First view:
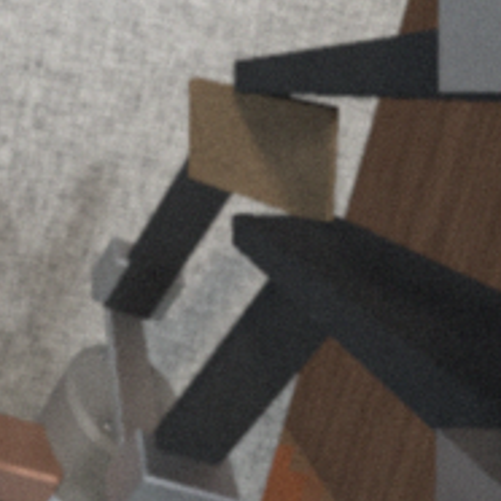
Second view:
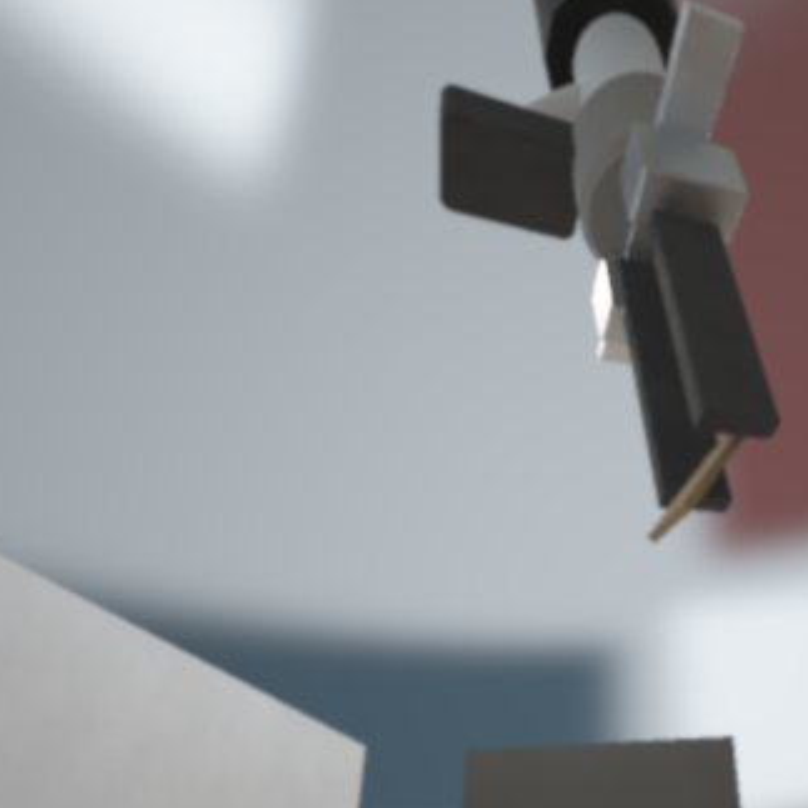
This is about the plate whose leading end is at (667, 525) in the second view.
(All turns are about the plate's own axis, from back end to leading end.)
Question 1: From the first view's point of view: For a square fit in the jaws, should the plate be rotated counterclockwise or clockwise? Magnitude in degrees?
Clockwise, 12.6°

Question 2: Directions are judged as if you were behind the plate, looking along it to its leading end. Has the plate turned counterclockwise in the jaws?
Yes

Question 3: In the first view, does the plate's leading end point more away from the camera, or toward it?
Away

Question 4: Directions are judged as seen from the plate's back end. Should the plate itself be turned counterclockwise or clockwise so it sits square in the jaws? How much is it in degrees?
Clockwise, 12.6°

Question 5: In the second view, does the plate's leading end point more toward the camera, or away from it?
Toward
